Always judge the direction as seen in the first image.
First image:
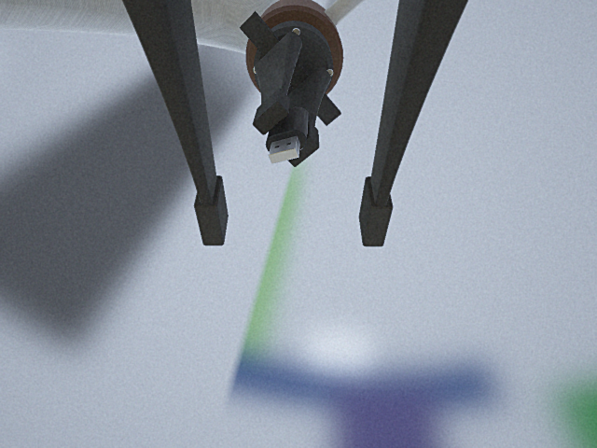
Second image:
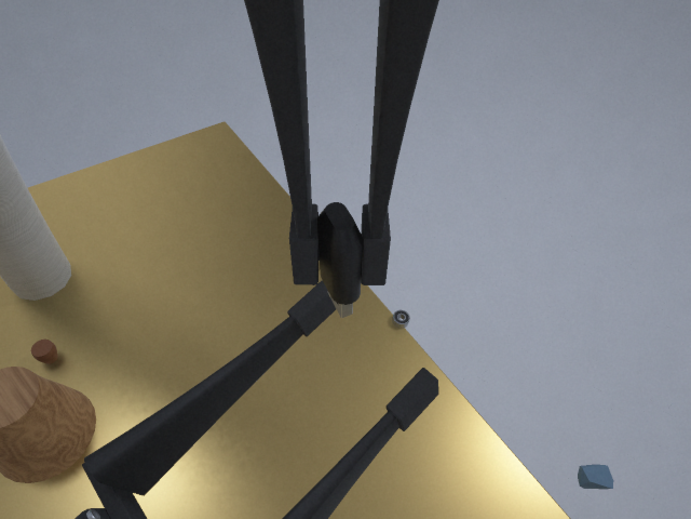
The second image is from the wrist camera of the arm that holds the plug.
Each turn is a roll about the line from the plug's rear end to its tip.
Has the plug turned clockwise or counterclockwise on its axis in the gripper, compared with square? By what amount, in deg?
clockwise, 25°
